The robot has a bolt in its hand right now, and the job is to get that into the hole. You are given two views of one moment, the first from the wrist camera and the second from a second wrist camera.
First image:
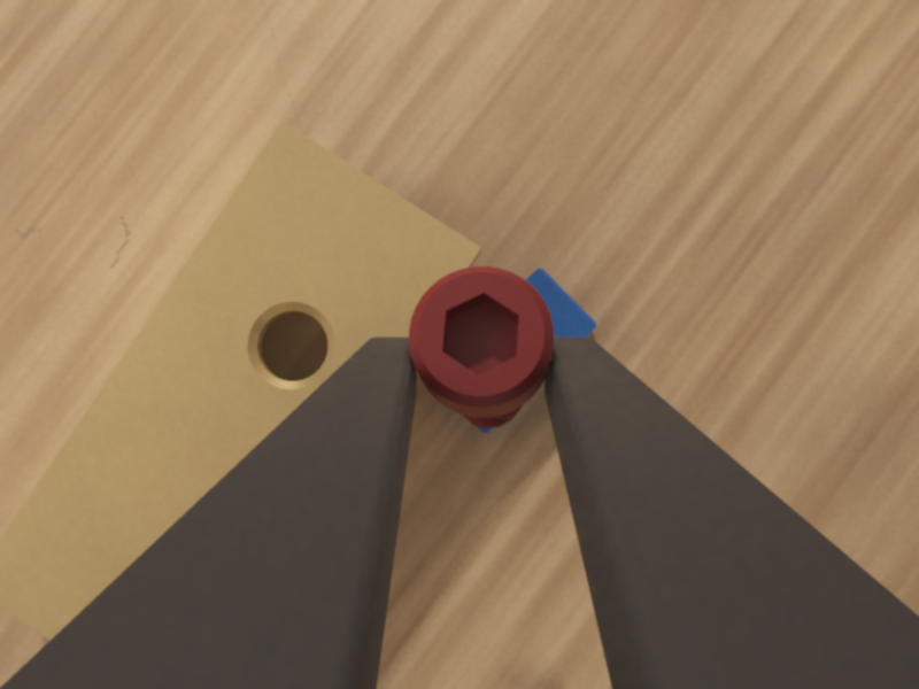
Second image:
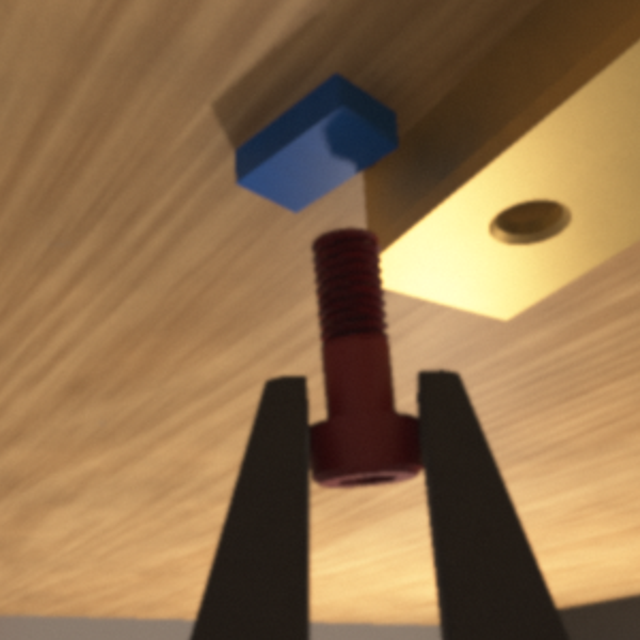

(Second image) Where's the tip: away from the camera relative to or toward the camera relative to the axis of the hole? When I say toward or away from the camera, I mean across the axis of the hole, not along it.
toward

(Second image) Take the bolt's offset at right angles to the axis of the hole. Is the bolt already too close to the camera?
Yes
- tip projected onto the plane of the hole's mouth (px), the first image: [489, 394]

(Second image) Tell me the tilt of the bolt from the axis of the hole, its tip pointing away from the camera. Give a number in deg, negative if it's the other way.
-8

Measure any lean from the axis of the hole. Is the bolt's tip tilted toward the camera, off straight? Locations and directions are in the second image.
Yes.
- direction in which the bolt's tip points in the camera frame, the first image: [0.05, 0.22, 0.97]
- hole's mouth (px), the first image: [291, 345]

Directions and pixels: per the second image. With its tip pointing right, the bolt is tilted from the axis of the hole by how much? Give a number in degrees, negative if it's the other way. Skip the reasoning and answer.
-1
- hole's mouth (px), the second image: [529, 223]
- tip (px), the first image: [489, 393]
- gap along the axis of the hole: 6.8 mm
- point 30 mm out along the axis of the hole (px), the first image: [253, 326]

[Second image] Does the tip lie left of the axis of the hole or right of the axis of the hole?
left

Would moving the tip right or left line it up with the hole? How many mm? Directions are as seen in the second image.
right, 32.6 mm
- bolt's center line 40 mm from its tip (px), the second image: [366, 472]
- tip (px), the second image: [345, 241]
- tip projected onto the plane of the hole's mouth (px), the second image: [343, 206]

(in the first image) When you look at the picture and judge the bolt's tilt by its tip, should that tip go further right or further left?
The tip should go further left.

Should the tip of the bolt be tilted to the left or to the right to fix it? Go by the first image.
The tip should be tilted to the left.
